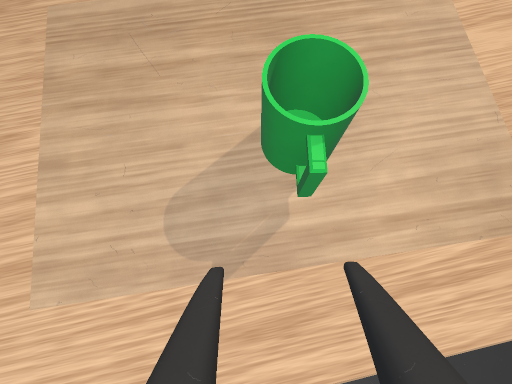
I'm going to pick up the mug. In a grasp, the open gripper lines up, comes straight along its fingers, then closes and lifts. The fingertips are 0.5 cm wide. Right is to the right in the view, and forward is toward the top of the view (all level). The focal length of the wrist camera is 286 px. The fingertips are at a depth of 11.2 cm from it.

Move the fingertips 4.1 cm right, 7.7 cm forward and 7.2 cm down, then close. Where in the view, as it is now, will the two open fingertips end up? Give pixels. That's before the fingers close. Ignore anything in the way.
(297, 157) and (363, 155)

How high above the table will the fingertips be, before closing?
7.7 cm

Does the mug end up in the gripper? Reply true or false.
true

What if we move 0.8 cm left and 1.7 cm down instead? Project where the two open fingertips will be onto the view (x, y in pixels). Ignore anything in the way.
(210, 270) and (315, 266)

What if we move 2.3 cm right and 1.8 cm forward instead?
(281, 224) and (396, 219)

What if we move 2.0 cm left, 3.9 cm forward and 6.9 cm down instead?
(207, 209) and (278, 206)

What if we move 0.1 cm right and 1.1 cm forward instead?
(227, 241) and (344, 236)
